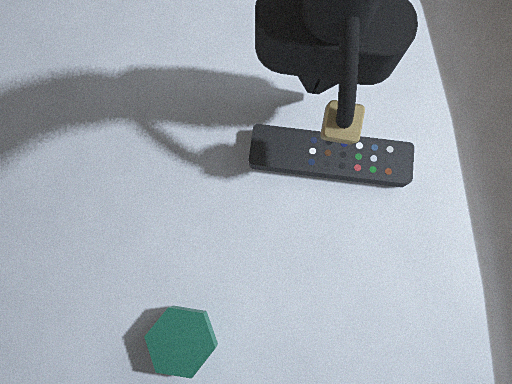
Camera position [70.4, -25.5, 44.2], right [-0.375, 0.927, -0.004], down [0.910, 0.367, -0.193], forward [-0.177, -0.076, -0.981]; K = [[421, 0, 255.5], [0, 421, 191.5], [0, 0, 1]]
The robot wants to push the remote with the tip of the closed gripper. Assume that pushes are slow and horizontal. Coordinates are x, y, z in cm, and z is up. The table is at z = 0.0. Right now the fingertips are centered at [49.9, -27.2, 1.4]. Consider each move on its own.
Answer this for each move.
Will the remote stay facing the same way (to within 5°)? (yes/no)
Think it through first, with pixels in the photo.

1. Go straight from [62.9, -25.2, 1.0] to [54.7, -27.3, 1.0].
Center of mass: [330, 155]
Path: [287, 207] to [296, 130]
Looking along the push, its line passes 3.9 cm left of the center of mass.
Pushing on the left turns it clockwise.
Answer: no

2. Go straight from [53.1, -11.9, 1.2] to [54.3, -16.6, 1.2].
Center of mass: [330, 155]
Path: [438, 168] to [393, 162]
The line of the push goes through the center of mass.
That leaves almost no lever to turn it.
Answer: yes

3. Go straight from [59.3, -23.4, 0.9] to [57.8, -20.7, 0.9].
Center of mass: [330, 155]
Path: [315, 182] to [344, 179]
Looking along the push, its line passes 2.7 cm right of the center of mass.
The fingertip meets that side 77° from head-on, so it slides along it, and the force ends up near the center of mass.
Answer: yes

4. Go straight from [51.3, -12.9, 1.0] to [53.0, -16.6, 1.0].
Center of mass: [330, 155]
Path: [433, 150] to [396, 152]
The line of the push goes through the center of mass.
That leaves almost no lever to turn it.
Answer: yes

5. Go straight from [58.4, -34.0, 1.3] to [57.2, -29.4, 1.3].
Center of mass: [330, 155]
Path: [225, 137] to [269, 143]
Looking along the push, its line passes 0.4 cm left of the center of mass.
That leaves almost no lever to turn it.
Answer: yes
